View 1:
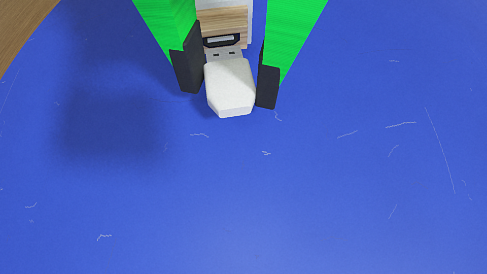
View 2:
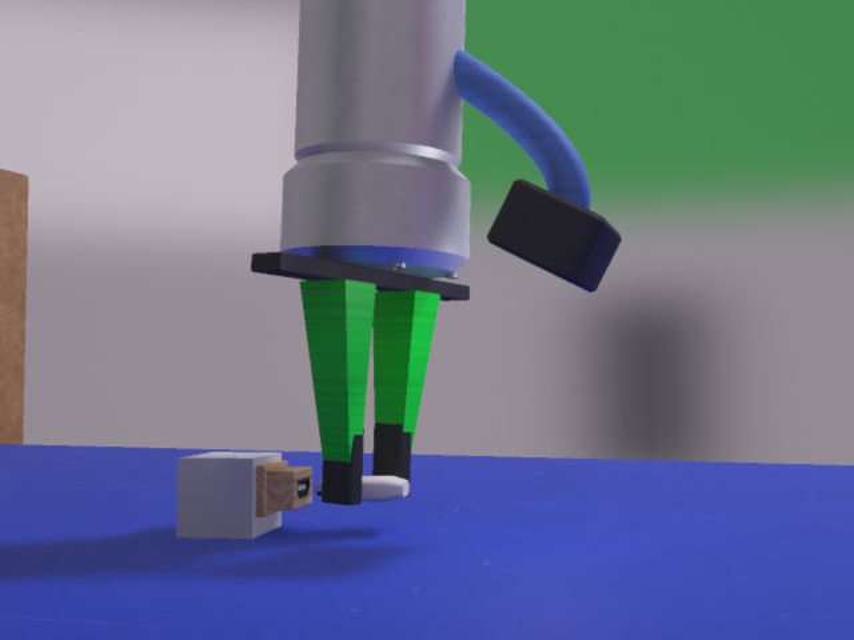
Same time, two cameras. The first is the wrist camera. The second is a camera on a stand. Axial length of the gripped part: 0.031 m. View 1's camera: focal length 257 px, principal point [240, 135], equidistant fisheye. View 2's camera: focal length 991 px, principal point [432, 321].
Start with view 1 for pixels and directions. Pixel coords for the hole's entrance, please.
[220, 40]

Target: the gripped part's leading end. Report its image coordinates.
[222, 50]

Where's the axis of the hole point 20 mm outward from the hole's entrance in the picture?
[227, 75]

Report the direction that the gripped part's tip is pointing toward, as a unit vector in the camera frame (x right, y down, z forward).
[-0.17, -0.87, 0.46]

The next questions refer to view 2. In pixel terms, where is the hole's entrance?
[303, 487]

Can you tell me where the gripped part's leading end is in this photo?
[320, 488]

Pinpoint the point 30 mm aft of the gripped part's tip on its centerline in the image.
[404, 488]

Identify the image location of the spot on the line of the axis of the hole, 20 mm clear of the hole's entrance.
[358, 488]

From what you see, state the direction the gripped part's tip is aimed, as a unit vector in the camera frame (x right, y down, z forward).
[-0.99, 0.02, 0.15]

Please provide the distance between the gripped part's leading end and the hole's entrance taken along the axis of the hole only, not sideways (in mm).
6.3 mm

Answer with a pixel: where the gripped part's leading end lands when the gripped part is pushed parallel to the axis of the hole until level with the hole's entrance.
[303, 487]

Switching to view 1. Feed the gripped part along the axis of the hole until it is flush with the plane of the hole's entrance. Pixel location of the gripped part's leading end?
[220, 40]
